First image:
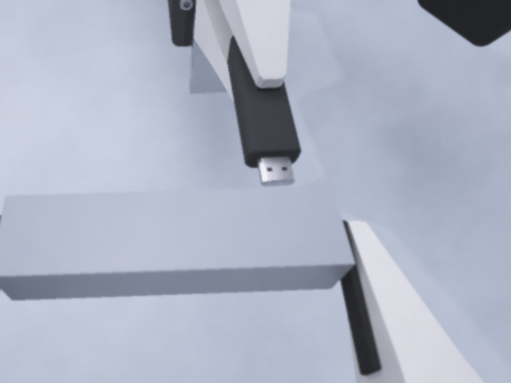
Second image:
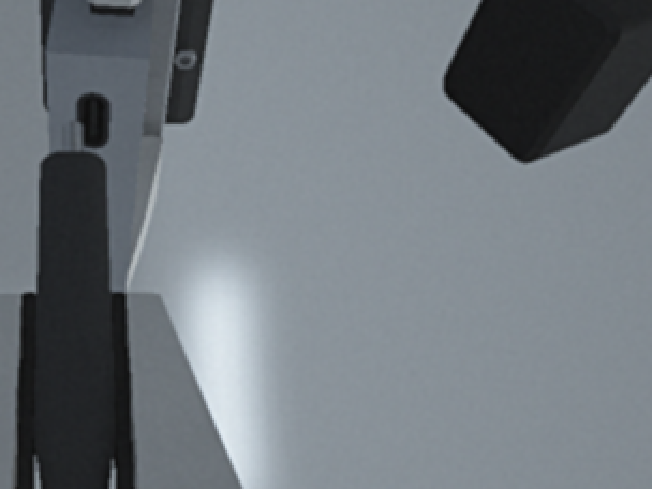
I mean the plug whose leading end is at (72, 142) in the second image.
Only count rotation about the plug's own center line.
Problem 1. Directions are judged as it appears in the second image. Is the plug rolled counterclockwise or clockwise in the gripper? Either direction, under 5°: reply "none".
none
